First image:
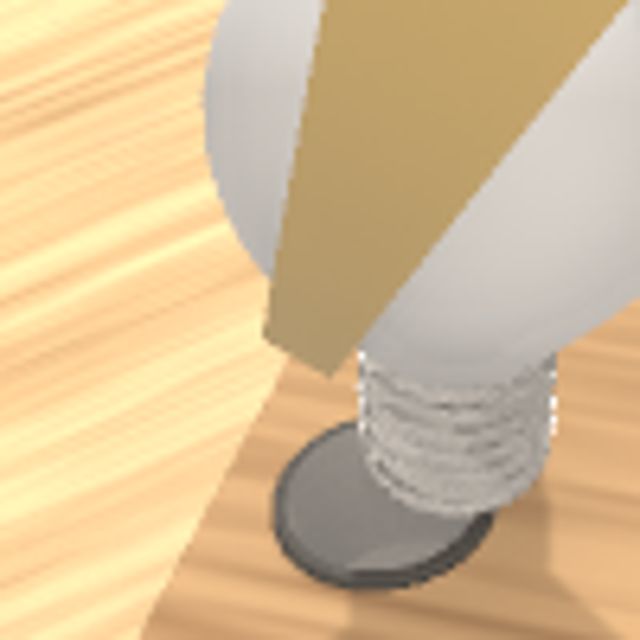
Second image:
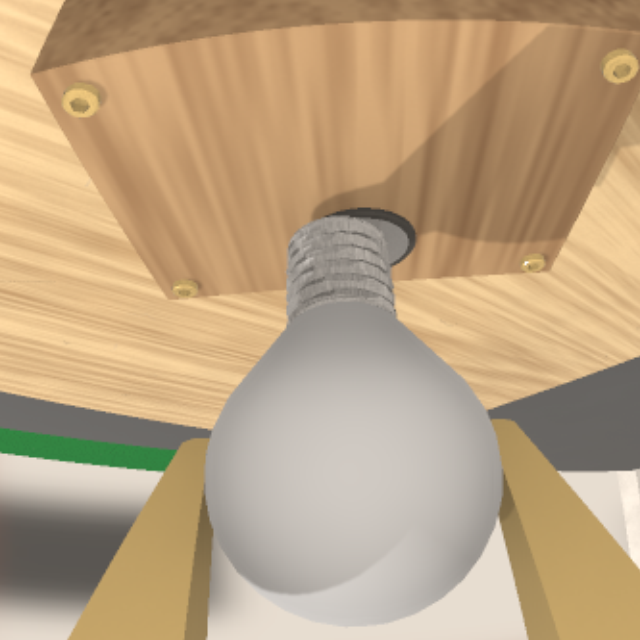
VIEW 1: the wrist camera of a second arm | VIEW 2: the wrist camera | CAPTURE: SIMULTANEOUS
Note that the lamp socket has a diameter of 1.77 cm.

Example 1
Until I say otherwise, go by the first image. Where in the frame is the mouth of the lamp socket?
(383, 493)
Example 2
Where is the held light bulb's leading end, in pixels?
(455, 445)
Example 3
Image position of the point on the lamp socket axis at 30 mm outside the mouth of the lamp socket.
(327, 242)
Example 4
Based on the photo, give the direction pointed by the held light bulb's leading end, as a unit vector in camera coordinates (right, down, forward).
[-0.10, 0.68, 0.73]
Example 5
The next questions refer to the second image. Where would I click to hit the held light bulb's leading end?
(336, 248)
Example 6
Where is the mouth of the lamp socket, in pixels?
(359, 247)
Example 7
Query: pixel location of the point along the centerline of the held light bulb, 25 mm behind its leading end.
(346, 382)
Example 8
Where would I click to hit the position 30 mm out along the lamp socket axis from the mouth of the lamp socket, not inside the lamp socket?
(374, 410)
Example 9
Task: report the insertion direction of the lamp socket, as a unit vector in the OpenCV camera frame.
[-0.07, -0.92, 0.39]
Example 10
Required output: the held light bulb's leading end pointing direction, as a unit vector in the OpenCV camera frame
[-0.07, -0.85, 0.52]
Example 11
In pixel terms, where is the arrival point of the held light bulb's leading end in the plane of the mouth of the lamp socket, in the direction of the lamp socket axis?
(335, 230)
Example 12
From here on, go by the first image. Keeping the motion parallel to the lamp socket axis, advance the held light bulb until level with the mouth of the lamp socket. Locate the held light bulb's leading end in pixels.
(460, 473)
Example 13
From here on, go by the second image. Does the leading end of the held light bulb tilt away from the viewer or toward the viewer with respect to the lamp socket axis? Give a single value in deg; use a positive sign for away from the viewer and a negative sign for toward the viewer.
+8.2
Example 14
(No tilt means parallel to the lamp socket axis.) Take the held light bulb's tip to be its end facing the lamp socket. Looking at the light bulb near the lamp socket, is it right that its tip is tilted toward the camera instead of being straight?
No
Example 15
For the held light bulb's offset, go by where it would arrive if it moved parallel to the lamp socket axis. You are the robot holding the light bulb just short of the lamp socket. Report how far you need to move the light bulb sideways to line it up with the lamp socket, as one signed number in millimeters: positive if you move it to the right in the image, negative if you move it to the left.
+4 mm
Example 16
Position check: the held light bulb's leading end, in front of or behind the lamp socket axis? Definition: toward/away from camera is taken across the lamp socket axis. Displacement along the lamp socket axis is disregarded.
In front
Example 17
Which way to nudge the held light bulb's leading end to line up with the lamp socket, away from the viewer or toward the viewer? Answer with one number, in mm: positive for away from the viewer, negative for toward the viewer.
+6
